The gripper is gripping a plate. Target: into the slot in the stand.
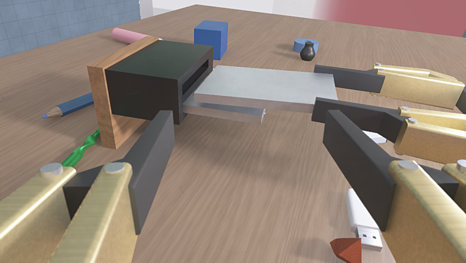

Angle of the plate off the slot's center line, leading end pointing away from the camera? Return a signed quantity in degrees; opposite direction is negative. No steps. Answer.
1

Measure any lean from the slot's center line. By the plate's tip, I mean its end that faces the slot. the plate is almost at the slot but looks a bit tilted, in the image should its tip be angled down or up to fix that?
its tip should be angled up.

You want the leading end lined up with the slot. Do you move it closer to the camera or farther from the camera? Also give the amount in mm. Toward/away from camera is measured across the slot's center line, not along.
Can't tell exactly from this view: somewhere between 4 mm closer and 8 mm farther. I'd look again from closer, or from another side.

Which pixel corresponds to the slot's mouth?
[196, 75]

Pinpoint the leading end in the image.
[206, 81]

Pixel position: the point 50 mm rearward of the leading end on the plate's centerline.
[272, 87]

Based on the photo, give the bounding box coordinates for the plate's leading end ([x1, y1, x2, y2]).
[193, 65, 217, 101]

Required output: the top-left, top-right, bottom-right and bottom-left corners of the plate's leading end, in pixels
[217, 65], [217, 72], [194, 101], [193, 92]

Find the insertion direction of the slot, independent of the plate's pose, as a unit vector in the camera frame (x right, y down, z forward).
[-0.98, -0.16, 0.15]

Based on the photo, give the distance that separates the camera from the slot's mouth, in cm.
24.5 cm

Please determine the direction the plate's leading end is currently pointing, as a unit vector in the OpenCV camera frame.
[-0.98, -0.11, 0.17]

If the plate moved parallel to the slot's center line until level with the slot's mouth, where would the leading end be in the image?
[194, 79]
